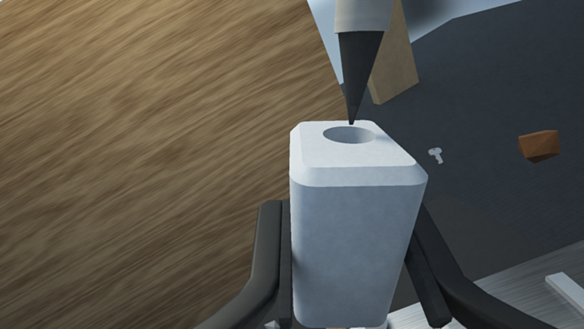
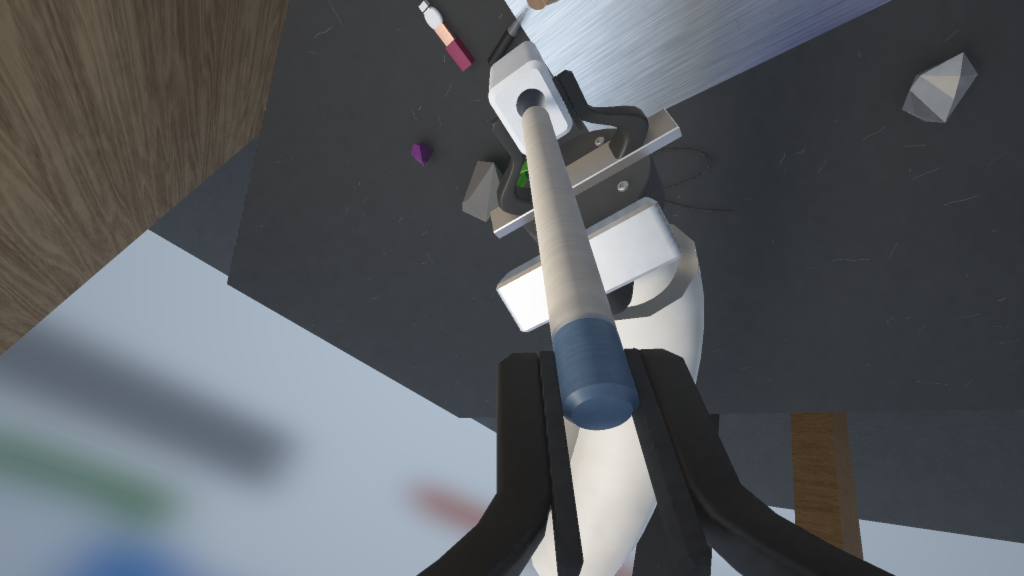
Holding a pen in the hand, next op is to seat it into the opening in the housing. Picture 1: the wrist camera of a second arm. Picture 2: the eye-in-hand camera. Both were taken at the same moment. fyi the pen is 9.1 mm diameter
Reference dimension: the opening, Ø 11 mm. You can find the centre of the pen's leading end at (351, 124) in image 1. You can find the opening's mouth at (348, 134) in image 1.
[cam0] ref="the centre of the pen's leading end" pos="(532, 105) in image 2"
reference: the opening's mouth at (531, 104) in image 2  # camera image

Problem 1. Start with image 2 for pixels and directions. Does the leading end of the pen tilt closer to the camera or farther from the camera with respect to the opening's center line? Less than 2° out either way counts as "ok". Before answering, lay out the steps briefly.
Leading end at (532, 105)
50 mm back along its center line: (545, 162)
If it were straight, that would be at (545, 163)
The difference has a component of 1.1 px closer to the camera
At about 3.7 px/mm, that's 1.1 / 3.7 = 0.3 mm
Its back end leans asin(0.3 / 50) = 0° that way
So: ok
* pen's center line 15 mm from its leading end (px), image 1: (359, 42)
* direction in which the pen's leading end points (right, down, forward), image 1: [0.02, 0.89, 0.45]
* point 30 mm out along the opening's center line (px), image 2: (537, 134)
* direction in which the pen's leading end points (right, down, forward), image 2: [-0.02, -0.64, 0.76]
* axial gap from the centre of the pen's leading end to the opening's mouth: 2.0 mm
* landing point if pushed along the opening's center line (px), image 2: (532, 104)
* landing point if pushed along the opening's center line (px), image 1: (350, 133)
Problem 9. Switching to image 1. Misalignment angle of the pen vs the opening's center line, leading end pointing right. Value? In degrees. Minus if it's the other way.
0
